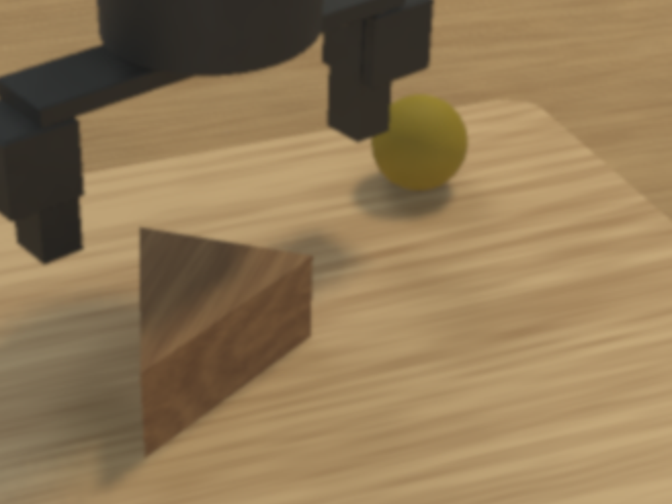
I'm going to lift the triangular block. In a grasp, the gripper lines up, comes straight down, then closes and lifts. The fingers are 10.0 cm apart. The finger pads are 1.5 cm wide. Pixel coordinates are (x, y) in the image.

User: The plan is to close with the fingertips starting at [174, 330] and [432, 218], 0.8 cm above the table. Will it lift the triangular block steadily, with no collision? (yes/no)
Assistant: no
